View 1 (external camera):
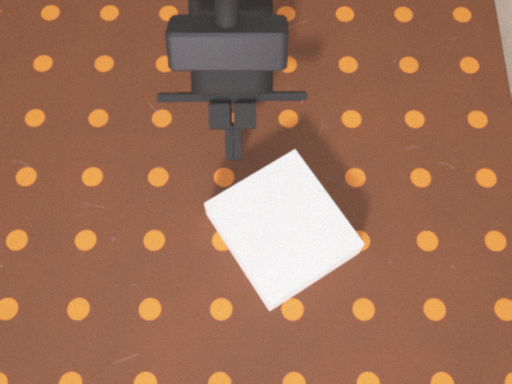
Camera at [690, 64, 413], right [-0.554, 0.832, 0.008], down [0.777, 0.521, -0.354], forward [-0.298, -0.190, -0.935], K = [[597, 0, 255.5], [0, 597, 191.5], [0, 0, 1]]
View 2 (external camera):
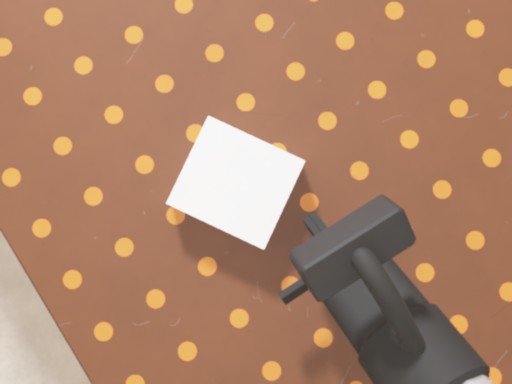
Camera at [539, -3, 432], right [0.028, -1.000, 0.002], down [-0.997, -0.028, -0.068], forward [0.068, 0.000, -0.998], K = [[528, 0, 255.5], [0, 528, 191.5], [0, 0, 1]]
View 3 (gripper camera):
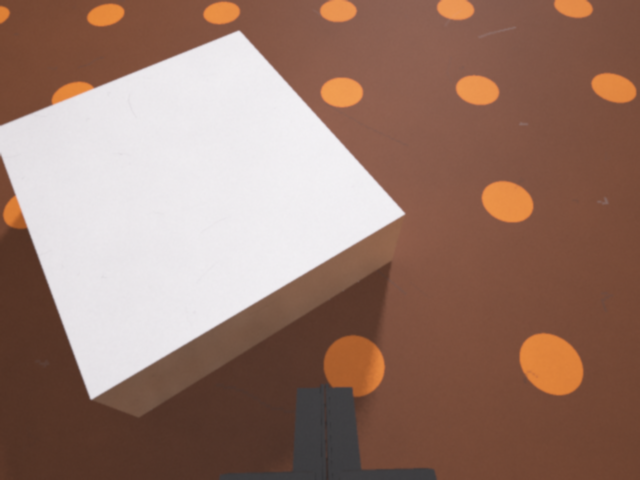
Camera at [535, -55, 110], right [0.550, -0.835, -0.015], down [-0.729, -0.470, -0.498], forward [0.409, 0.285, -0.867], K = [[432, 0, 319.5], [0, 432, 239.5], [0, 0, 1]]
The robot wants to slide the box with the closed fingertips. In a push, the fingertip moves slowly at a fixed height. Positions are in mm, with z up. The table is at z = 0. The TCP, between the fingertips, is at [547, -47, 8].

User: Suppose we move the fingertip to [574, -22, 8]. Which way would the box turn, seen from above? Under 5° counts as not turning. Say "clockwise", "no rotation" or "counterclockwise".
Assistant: counterclockwise

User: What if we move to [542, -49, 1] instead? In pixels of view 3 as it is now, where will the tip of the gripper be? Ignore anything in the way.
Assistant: [321, 442]
